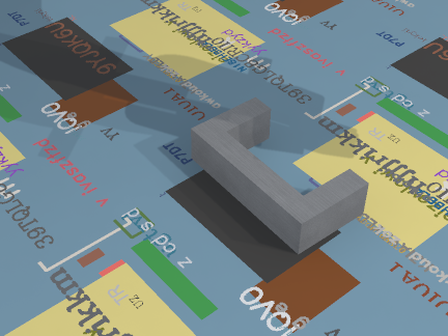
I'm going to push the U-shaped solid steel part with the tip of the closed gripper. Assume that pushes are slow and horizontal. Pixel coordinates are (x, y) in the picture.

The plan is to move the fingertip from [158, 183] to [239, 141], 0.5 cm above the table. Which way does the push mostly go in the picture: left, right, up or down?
right

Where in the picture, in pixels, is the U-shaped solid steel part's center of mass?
[266, 175]

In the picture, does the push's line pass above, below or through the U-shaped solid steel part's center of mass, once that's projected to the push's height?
Above it

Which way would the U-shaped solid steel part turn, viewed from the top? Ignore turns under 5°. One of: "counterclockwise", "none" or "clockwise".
clockwise
